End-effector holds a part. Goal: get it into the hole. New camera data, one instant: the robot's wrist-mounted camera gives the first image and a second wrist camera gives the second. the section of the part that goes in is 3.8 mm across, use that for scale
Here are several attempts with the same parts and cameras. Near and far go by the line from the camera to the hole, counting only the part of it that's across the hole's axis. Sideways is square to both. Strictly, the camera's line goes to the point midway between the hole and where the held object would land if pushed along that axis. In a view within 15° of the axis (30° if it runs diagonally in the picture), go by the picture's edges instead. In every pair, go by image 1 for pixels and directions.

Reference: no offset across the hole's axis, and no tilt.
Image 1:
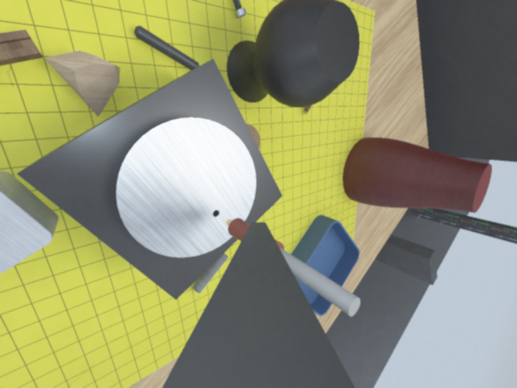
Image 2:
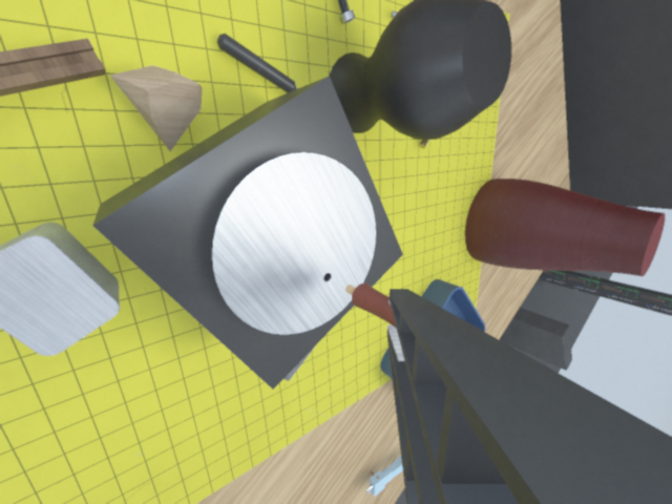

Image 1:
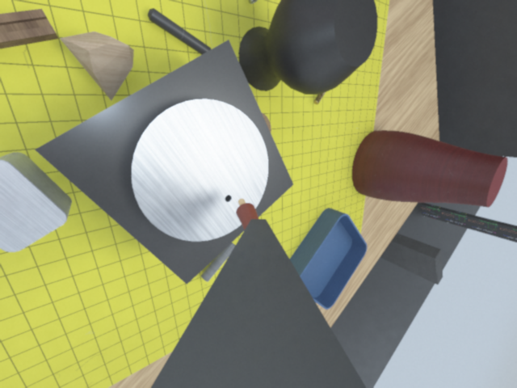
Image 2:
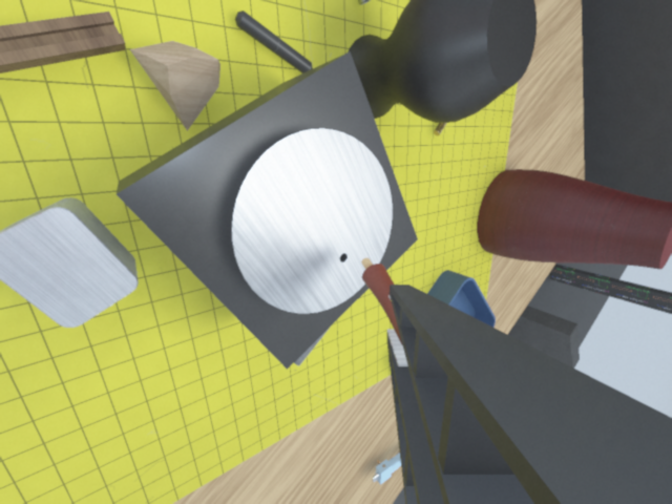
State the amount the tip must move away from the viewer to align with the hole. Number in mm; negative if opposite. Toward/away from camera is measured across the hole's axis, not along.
1.8
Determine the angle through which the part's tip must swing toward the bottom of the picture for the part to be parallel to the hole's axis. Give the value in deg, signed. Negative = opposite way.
23.7
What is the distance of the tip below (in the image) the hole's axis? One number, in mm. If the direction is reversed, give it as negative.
-2.4
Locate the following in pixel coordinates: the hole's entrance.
(228, 198)
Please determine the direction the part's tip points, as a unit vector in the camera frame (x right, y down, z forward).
[-0.33, -0.58, 0.75]
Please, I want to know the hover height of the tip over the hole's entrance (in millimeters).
15.5

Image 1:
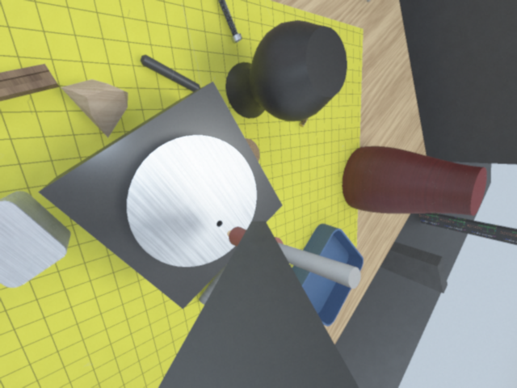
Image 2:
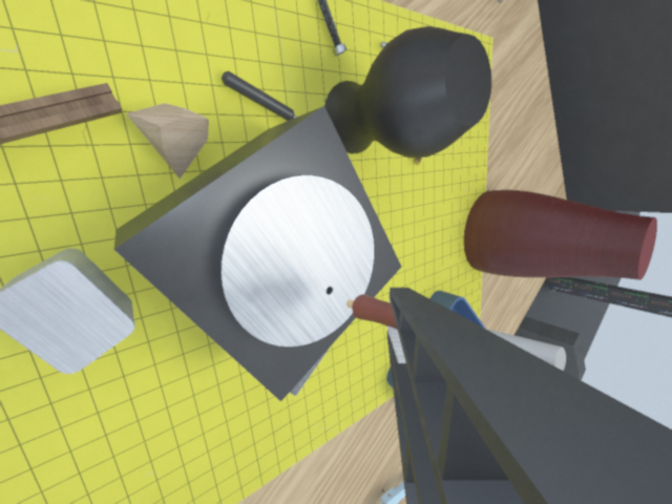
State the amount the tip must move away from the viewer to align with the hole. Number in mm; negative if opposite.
3.2
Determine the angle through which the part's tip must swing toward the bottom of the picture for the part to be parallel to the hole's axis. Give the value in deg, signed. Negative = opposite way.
-6.1
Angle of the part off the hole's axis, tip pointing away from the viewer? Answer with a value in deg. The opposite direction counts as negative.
5.7
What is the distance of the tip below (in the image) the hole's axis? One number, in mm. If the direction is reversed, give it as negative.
1.7
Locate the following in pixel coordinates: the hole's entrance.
(219, 223)
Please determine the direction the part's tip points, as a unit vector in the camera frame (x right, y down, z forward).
[-0.57, -0.02, 0.82]
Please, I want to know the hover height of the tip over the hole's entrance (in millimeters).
20.4
